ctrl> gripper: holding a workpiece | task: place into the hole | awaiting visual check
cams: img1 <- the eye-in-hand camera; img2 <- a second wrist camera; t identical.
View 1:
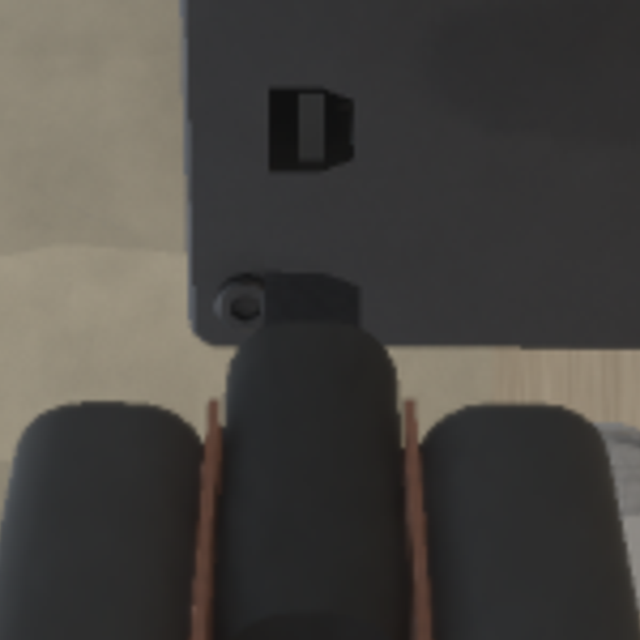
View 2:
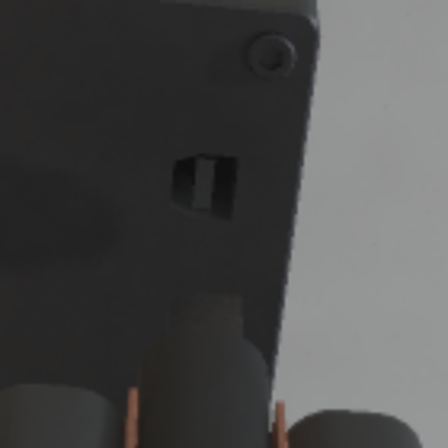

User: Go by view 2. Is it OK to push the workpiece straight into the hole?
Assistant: Yes. It's lined up and straight, so guide it straight in.

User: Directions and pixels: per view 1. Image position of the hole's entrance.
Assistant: (311, 130)

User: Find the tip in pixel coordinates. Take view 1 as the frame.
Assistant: (312, 316)

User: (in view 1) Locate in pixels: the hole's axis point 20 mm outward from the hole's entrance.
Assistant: (311, 228)

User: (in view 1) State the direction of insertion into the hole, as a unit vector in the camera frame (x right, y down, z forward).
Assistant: [0.00, -0.53, 0.85]

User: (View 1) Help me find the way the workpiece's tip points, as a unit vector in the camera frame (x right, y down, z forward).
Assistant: [0.00, -0.53, 0.85]

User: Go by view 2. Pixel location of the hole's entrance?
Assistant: (203, 186)

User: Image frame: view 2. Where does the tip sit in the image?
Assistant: (202, 326)

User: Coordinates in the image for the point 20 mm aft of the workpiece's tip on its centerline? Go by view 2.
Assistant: (202, 426)

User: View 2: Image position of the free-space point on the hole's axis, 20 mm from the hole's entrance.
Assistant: (203, 259)

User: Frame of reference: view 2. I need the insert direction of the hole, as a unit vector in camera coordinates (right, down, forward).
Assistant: [0.00, -0.53, 0.85]

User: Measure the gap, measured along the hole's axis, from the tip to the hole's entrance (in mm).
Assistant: 35.6 mm

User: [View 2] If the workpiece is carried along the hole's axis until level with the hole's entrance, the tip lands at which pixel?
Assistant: (203, 187)

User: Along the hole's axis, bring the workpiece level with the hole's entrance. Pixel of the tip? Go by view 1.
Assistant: (312, 129)
